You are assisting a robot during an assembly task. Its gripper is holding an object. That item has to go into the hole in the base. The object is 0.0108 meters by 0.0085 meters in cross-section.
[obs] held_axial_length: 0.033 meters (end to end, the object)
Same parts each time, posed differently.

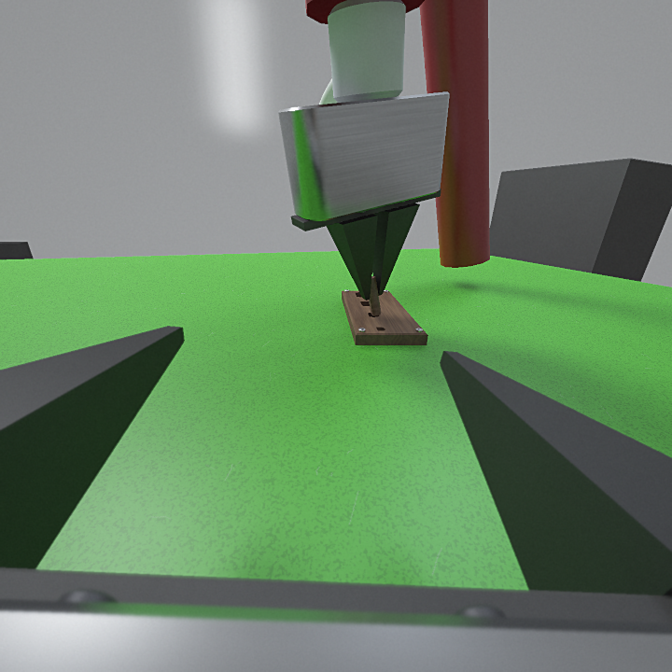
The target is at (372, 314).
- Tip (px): (375, 314)

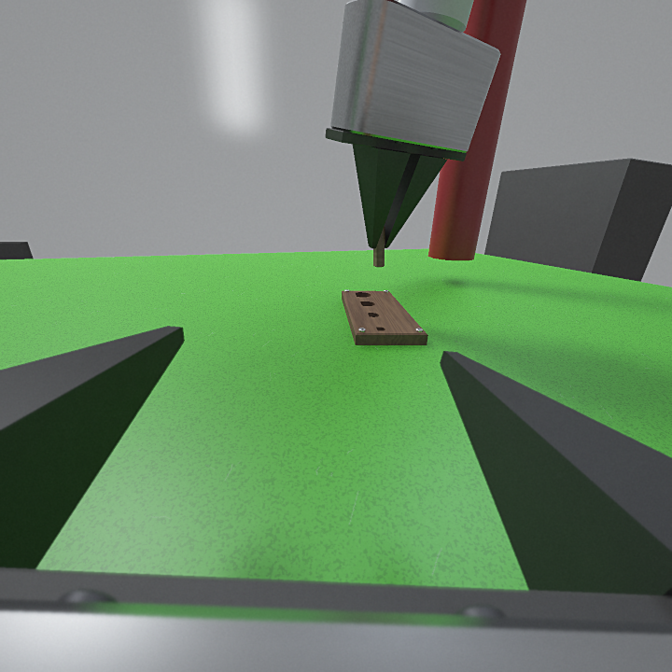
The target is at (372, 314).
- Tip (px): (378, 266)

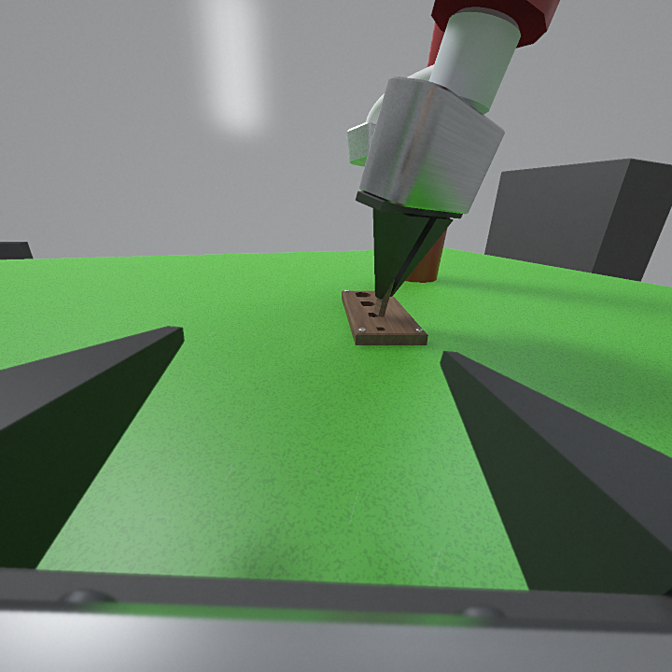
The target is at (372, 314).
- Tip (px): (378, 314)

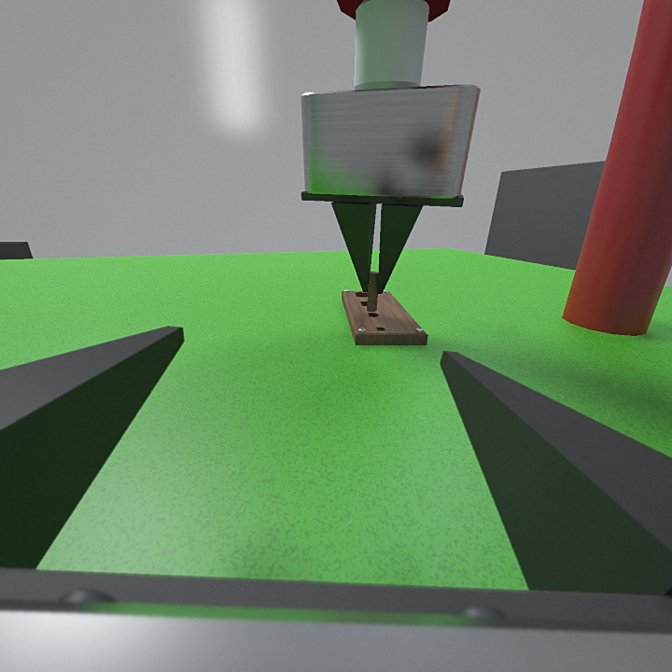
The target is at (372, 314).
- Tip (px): (370, 310)

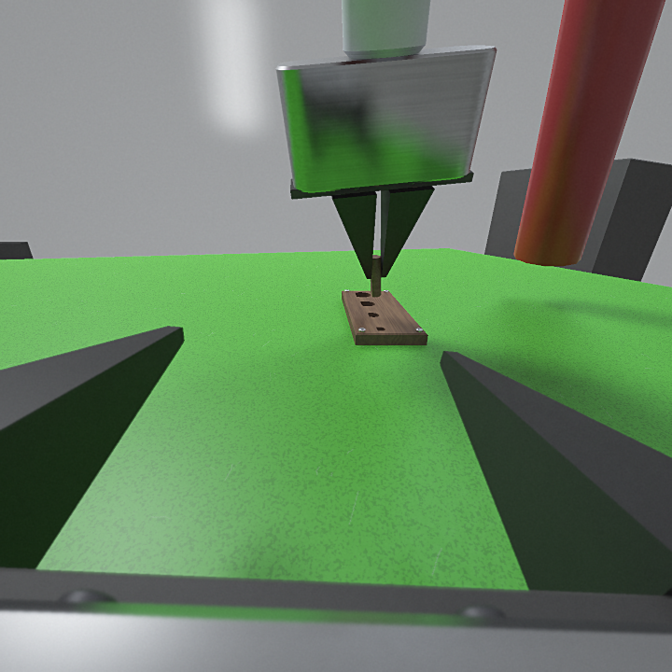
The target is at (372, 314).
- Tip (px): (374, 295)

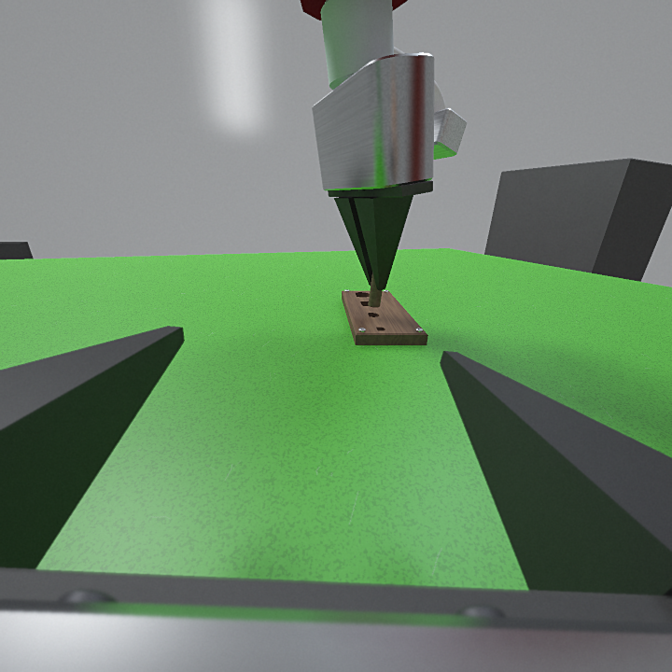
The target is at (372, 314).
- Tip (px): (373, 305)
